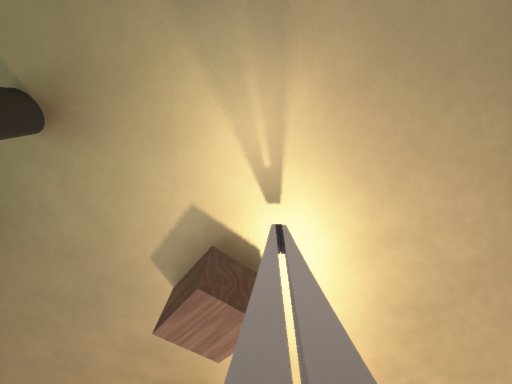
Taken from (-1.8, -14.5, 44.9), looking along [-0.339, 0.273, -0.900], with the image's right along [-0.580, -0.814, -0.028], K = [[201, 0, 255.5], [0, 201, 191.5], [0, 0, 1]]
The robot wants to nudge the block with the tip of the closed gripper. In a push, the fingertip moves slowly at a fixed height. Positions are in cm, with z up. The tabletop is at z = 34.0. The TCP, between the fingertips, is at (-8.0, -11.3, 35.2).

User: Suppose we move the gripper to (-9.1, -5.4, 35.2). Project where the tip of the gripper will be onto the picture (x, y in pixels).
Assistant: (214, 277)

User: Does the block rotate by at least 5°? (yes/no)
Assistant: yes
